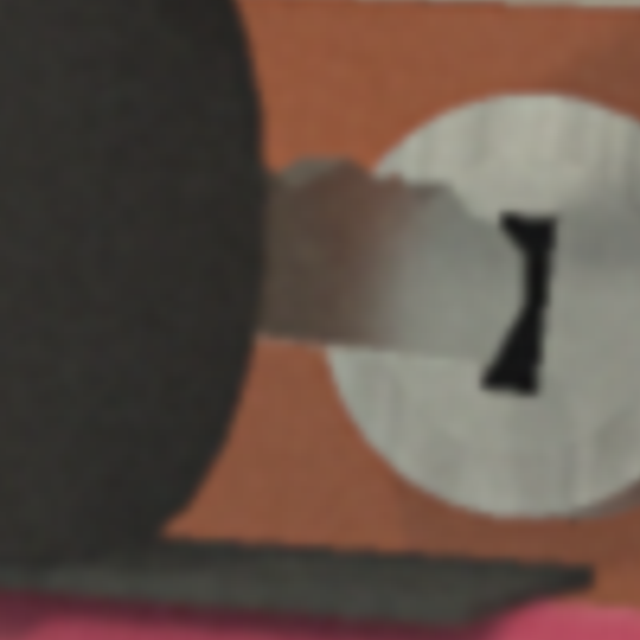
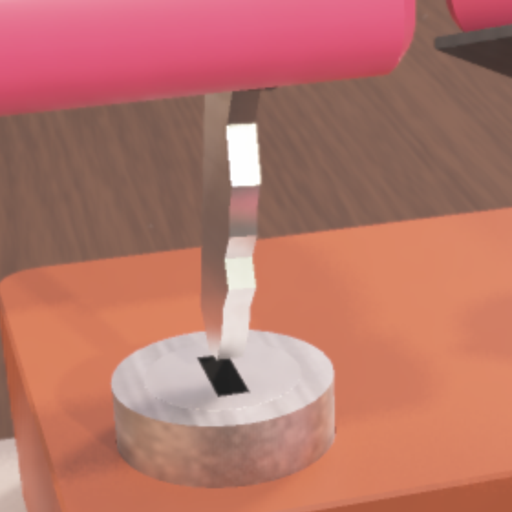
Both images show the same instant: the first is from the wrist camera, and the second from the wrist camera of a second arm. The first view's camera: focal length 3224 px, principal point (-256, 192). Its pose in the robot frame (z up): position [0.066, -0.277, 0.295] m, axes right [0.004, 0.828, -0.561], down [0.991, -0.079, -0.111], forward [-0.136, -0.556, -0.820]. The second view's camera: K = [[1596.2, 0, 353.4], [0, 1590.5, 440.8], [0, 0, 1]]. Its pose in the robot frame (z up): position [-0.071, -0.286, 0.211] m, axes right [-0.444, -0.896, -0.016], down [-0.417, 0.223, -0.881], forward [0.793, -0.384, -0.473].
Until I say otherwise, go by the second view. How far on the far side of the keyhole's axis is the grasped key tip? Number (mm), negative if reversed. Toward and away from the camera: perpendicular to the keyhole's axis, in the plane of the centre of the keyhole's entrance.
-0.8
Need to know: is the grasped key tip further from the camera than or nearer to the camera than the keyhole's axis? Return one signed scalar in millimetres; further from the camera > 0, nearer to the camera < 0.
-0.8
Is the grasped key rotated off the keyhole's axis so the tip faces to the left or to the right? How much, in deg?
5° left
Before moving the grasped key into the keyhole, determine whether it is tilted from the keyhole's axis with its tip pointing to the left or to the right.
left
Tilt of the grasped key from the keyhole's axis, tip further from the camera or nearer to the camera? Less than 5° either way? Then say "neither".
neither
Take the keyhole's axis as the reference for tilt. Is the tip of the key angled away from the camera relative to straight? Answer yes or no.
no
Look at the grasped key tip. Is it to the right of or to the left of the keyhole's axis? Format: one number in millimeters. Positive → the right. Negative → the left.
0.4
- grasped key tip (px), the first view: (497, 281)
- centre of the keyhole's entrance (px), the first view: (519, 303)
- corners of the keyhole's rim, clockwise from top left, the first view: (500, 211), (559, 216), (538, 397), (480, 391)
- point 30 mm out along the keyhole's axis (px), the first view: (243, 241)
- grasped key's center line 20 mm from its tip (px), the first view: (281, 244)
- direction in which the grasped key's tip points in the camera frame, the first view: [0.63, 0.10, 0.77]
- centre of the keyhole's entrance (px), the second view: (222, 375)
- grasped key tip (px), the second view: (226, 353)
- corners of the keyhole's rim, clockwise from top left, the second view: (196, 358), (227, 353), (250, 392), (217, 397)
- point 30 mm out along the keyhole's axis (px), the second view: (202, 42)
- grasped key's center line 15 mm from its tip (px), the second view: (230, 189)
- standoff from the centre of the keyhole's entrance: 2.5 mm
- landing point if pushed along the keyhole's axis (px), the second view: (227, 378)
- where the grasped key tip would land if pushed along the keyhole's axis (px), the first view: (517, 285)
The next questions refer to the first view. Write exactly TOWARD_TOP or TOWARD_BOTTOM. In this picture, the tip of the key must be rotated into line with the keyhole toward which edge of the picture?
TOWARD_BOTTOM
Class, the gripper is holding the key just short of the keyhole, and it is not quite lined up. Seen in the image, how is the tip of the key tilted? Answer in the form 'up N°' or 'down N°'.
up 2°
